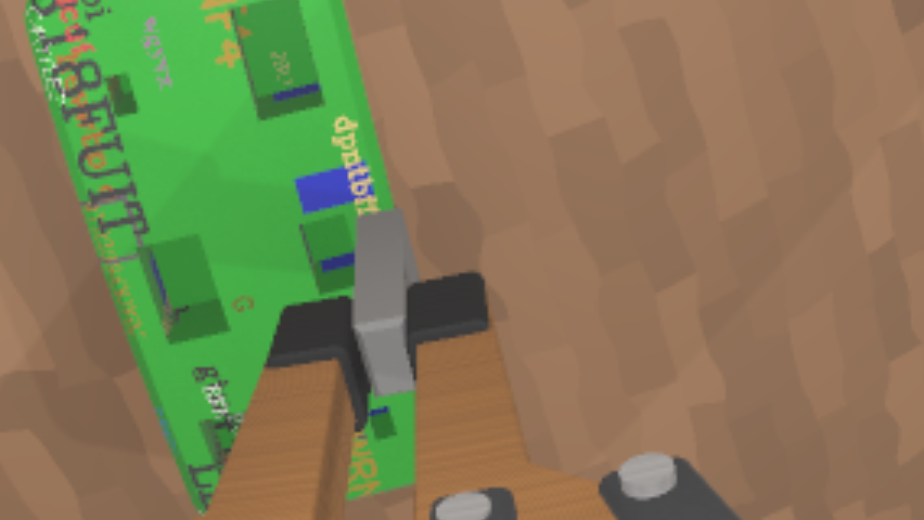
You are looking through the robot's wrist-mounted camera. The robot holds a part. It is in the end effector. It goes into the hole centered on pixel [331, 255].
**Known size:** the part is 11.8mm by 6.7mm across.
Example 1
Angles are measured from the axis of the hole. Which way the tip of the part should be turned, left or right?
It should be turned to the left.

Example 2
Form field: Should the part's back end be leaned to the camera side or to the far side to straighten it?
The back end should be leaned 4° to the camera side.

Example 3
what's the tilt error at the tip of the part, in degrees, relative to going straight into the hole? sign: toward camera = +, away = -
+4°

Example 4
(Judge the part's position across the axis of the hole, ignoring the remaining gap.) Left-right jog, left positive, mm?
9 mm

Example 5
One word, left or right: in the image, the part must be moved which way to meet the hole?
left
